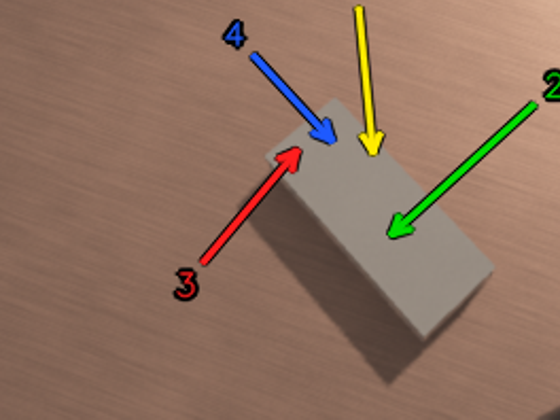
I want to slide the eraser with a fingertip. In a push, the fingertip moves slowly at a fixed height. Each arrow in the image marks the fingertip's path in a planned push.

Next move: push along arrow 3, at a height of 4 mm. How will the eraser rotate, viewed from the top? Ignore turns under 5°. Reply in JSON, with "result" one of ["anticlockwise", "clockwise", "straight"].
{"result": "clockwise"}
